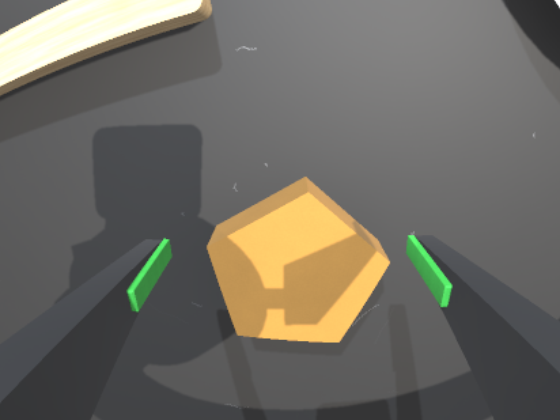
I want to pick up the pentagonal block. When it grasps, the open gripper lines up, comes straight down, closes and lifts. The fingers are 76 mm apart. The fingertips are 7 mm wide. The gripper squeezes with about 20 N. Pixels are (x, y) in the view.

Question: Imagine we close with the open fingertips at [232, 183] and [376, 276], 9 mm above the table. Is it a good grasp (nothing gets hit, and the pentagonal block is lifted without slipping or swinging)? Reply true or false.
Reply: true
